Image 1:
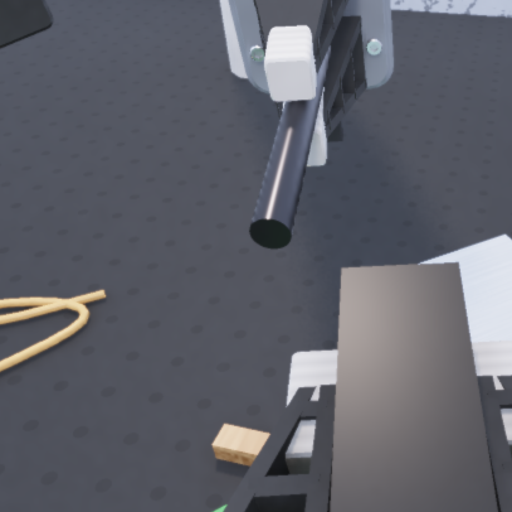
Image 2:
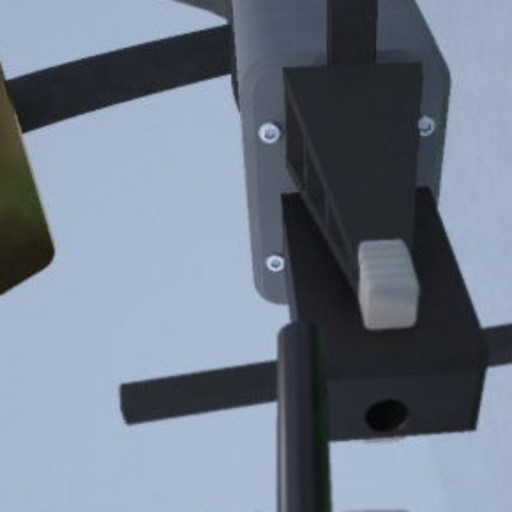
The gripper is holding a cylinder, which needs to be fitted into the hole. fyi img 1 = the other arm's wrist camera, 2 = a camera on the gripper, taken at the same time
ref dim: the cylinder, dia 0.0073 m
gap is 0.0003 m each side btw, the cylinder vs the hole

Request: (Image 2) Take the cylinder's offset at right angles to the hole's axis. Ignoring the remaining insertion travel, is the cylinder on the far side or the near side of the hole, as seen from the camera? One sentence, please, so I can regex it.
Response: It is on the near side.
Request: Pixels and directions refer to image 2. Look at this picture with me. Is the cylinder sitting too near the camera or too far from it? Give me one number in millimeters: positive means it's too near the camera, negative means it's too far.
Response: +27 mm
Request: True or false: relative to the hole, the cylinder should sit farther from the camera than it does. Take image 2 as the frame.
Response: True
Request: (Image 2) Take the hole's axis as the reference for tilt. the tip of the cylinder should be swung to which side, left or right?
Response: left
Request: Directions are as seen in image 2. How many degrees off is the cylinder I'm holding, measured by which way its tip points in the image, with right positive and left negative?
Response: 5°
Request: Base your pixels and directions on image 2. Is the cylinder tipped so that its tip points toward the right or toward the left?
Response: Its tip points toward the right.
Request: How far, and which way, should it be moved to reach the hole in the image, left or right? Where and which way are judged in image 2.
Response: 12 mm right
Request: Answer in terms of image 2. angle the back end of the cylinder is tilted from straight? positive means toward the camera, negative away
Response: -3°
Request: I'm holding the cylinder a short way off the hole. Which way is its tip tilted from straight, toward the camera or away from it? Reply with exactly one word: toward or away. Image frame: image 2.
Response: toward
